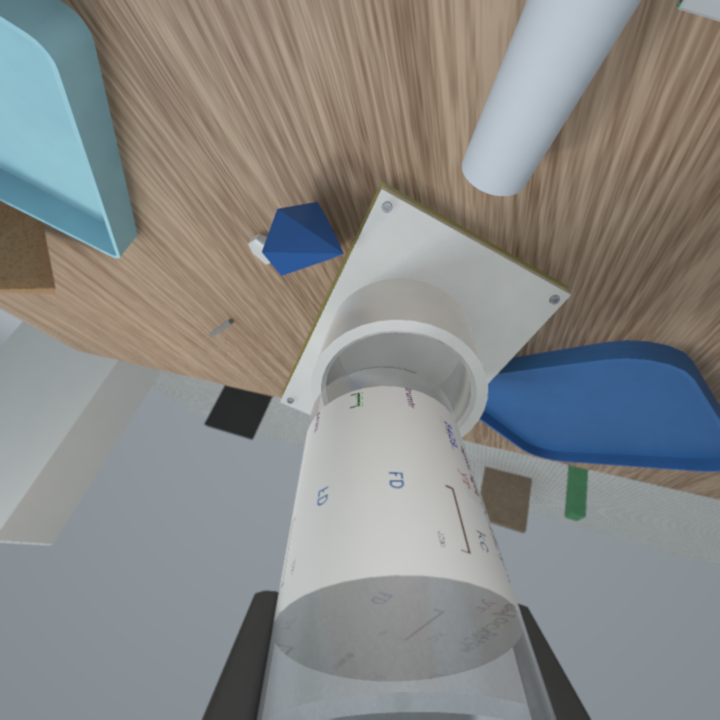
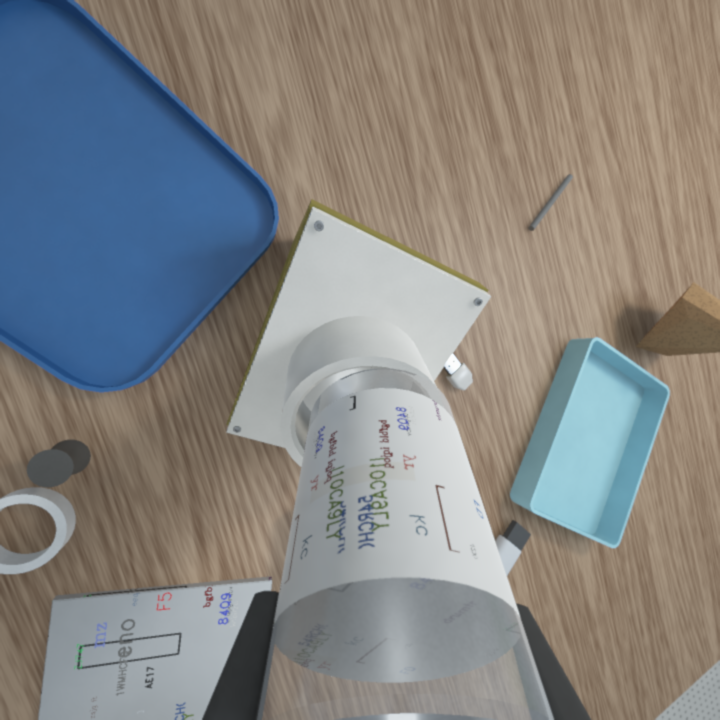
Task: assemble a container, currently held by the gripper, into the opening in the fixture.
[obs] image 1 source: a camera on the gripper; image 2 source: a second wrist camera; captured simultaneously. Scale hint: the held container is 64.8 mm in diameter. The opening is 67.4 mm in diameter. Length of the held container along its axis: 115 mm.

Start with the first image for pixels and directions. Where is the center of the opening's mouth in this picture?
x=396, y=397

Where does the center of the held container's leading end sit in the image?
x=380, y=422

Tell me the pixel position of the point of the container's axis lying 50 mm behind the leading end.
x=388, y=523

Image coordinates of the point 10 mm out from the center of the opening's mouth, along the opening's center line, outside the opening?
x=396, y=412

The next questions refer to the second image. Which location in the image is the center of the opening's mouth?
x=364, y=427

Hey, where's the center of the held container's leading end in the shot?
x=380, y=423

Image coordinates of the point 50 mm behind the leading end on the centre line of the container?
x=387, y=524

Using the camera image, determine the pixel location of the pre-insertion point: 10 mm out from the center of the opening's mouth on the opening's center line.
x=366, y=441

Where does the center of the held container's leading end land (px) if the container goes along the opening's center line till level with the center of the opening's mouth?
x=378, y=412

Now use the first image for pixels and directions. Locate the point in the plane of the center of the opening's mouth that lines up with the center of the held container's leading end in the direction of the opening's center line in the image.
x=381, y=410

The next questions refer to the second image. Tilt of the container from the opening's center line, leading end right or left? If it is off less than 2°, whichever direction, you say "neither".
Right

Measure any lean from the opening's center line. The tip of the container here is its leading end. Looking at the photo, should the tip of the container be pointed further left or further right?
It should be pointed further left.

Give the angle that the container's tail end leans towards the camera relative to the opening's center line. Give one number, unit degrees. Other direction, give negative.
-1

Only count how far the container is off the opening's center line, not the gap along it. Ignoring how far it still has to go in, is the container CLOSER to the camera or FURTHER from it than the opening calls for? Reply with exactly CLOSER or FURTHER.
CLOSER

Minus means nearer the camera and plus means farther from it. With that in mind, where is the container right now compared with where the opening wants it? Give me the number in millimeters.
-7 mm

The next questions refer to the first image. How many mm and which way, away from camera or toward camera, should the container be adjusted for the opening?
9 mm toward the camera.

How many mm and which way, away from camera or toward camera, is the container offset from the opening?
9 mm away from the camera.

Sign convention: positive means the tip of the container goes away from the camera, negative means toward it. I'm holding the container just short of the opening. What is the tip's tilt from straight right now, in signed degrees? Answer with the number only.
2
